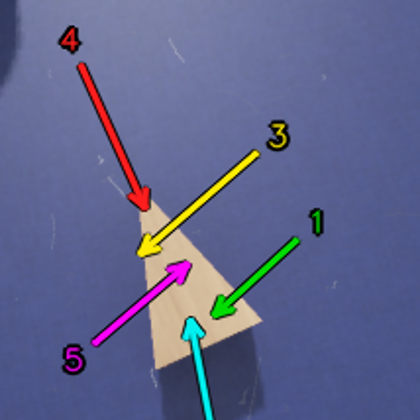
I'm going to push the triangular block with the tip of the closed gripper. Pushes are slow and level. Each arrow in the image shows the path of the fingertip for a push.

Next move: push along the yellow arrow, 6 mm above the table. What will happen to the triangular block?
It slides, and turns counterclockwise by about 45° (seen from above).
